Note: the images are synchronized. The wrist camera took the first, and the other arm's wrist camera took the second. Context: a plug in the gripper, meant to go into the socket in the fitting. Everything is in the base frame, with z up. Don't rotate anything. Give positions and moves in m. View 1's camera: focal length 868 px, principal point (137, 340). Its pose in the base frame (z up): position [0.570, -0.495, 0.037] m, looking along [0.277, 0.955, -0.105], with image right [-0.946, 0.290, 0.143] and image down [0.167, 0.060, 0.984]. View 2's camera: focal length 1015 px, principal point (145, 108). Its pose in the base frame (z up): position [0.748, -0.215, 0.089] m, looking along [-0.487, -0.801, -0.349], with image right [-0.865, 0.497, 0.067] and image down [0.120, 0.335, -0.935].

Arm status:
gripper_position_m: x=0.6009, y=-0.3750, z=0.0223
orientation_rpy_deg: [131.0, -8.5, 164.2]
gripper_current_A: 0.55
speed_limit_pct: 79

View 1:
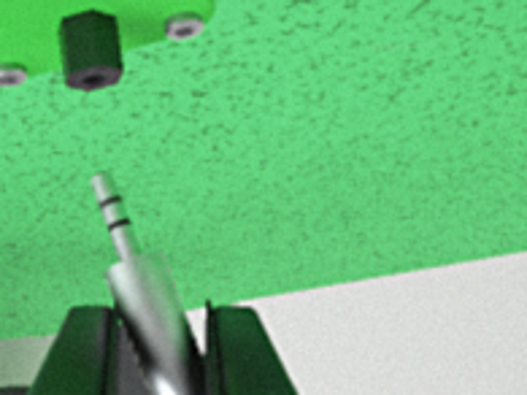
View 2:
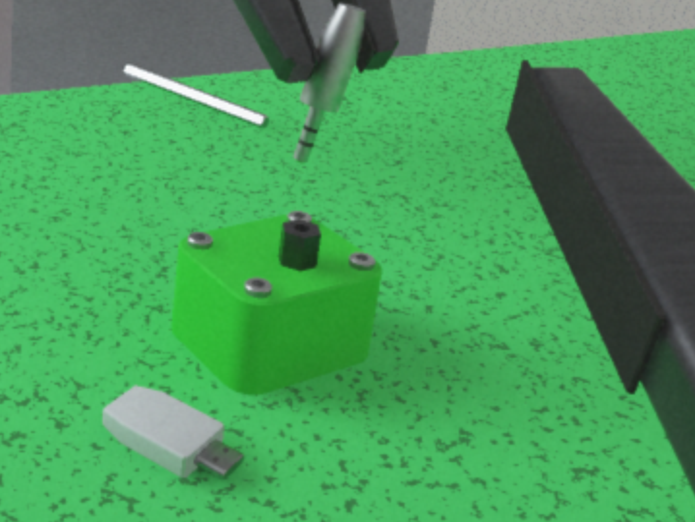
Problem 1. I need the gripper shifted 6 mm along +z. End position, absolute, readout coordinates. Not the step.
x=0.6009, y=-0.3750, z=0.0283

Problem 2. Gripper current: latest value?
0.55 A
